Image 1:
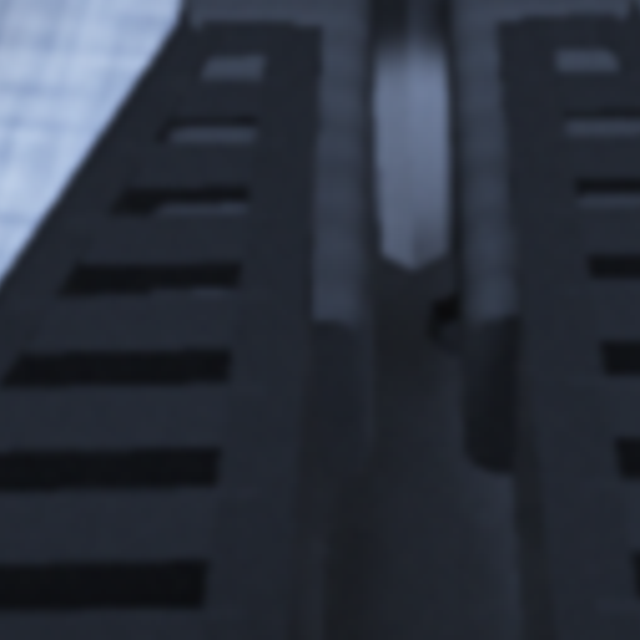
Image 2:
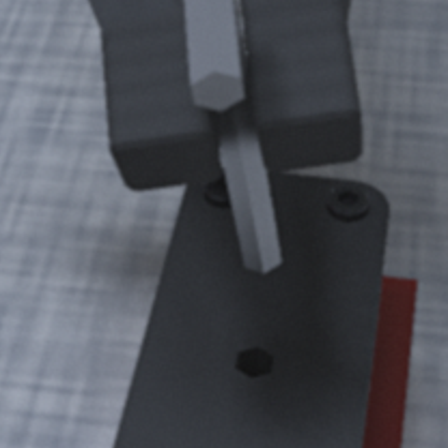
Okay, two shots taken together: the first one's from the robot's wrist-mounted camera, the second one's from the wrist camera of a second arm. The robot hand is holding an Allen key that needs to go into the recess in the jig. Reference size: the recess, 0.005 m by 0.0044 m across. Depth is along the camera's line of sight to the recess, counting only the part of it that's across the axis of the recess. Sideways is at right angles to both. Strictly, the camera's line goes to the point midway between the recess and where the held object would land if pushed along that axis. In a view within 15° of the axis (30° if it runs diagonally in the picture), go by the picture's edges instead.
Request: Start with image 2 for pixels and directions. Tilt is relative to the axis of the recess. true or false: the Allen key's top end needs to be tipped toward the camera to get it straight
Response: false
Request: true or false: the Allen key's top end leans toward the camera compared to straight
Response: true
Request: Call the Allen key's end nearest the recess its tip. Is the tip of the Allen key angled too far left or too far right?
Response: Too far right
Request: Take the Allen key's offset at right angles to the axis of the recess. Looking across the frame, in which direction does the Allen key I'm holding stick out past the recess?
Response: To the right.
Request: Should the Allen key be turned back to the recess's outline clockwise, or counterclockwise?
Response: clockwise
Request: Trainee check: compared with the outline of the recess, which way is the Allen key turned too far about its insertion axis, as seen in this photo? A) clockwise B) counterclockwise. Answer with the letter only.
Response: B
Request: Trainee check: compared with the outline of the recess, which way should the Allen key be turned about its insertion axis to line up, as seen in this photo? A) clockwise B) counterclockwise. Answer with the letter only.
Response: A
